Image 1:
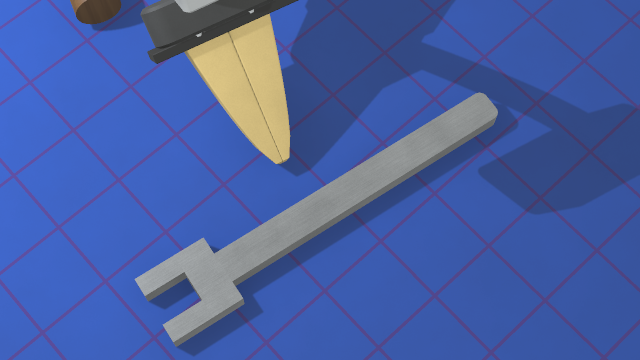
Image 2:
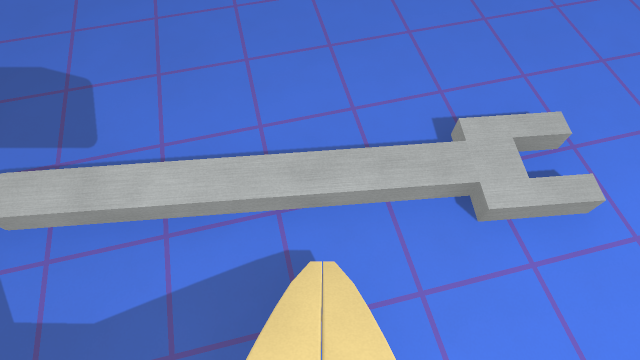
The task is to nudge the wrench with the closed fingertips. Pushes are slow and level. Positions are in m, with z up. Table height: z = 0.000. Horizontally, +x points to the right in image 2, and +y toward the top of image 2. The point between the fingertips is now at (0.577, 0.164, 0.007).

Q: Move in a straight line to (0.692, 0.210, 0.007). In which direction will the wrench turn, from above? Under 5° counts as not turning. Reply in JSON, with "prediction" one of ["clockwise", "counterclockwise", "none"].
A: {"prediction": "counterclockwise"}
